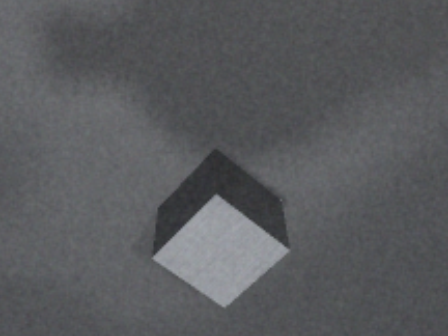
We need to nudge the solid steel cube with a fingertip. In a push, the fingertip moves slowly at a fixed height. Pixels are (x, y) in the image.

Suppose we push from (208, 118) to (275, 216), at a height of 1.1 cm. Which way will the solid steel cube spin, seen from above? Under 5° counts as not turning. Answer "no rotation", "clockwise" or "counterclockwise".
clockwise
